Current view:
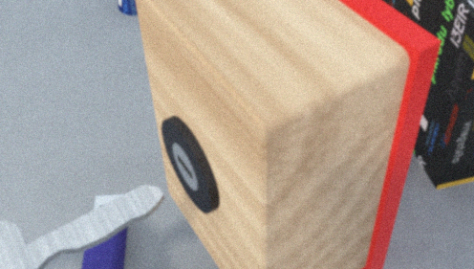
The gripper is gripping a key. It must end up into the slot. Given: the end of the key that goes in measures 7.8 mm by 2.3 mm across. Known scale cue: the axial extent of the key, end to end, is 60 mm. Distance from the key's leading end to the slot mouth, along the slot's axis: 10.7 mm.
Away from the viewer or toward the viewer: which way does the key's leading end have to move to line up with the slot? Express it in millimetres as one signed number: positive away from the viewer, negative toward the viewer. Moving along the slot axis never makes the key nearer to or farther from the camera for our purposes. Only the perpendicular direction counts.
+10.4
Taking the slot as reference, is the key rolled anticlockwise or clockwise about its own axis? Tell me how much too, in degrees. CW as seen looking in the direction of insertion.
clockwise, 5°
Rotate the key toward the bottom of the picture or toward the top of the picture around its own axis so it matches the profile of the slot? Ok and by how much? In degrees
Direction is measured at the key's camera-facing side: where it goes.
up, 5°
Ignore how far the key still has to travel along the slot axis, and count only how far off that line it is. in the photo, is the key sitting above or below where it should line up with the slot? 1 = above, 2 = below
2
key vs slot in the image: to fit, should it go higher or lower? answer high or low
high
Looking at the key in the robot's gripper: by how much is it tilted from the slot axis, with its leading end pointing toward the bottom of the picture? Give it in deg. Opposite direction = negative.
-1
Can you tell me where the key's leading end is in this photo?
[161, 193]
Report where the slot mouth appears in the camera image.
[185, 166]
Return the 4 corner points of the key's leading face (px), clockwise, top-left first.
[159, 187], [163, 194], [164, 199], [160, 192]
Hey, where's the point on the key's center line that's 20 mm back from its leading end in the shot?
[86, 233]
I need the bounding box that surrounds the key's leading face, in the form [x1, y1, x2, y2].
[159, 187, 164, 199]
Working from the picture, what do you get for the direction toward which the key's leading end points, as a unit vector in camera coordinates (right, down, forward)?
[0.85, -0.40, 0.34]
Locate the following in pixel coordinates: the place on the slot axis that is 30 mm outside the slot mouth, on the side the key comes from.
[80, 218]
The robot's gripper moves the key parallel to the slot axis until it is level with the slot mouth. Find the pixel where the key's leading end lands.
[199, 174]
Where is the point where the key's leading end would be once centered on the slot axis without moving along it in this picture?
[149, 184]
